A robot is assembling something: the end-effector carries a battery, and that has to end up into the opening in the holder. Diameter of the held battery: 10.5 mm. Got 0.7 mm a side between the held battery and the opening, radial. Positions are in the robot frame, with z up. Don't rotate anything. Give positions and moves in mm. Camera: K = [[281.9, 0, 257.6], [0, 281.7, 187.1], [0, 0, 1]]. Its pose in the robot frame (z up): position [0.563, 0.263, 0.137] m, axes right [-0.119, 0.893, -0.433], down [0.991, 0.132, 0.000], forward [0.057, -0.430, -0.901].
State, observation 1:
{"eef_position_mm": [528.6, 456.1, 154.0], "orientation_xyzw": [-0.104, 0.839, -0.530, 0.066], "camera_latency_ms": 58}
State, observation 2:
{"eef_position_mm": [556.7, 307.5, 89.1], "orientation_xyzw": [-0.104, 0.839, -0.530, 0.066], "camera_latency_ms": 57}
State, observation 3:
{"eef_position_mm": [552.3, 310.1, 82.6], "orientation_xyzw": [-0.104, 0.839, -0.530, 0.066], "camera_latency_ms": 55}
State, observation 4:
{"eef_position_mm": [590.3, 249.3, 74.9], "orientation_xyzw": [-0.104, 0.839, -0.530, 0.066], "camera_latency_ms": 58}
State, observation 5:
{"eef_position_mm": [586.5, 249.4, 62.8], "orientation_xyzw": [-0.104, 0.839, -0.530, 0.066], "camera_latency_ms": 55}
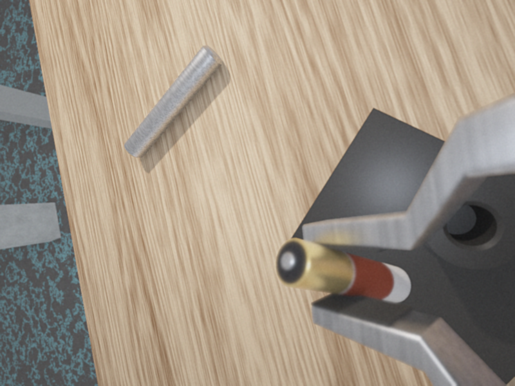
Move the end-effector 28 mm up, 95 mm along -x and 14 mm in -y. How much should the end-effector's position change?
[-95.0, -14.0, 28.0]

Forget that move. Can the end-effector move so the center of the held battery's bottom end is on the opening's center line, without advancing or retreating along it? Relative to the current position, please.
[-21.0, 17.7, 0.0]

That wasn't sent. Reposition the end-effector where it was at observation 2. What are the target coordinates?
[556.7, 307.5, 89.1]

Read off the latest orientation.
[-0.104, 0.839, -0.530, 0.066]
